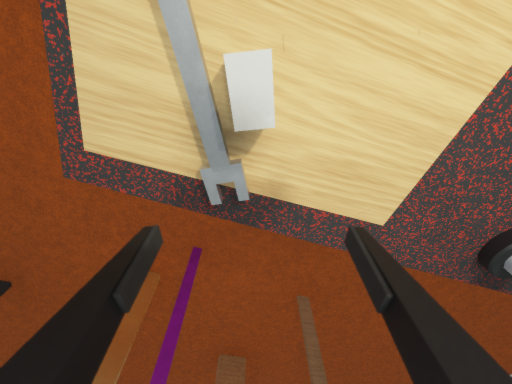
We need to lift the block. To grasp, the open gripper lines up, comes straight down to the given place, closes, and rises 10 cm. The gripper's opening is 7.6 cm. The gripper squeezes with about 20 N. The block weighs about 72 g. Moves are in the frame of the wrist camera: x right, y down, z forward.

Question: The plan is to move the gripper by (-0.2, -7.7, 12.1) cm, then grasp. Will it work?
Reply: No
